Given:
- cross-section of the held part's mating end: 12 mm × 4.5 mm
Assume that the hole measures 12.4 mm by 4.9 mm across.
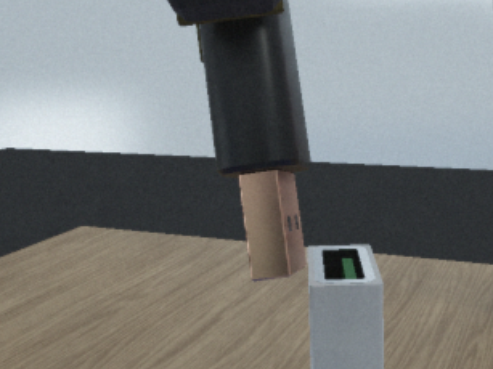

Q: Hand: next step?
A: Tilt the held part's top 6.5° right and 14.1° toward the camera, pivoting on its tip. Twist it 7.7° counterclockwise, as seen from its top. Shift the held part 8 mm right and 9 mm away from the camera. Then guide it straight in.
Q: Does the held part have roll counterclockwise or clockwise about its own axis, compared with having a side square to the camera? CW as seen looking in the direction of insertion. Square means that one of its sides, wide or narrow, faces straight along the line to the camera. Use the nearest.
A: Clockwise
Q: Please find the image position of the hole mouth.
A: x=342, y=263
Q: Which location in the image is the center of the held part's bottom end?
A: x=281, y=273
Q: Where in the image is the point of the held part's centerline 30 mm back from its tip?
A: x=248, y=27
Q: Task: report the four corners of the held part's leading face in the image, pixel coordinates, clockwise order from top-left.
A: x=251, y=282, x=272, y=271, x=307, y=266, x=291, y=276
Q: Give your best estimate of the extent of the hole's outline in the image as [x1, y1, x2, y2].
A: [321, 248, 365, 280]
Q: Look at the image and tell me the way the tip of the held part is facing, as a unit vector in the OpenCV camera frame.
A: [0.14, 0.98, -0.13]
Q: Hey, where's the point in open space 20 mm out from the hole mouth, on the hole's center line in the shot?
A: x=339, y=110
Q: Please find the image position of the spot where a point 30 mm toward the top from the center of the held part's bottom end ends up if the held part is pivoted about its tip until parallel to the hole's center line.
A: x=273, y=15
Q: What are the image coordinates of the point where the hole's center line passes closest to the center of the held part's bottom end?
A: x=341, y=250
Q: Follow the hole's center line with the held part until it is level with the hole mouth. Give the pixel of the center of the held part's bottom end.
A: x=281, y=288
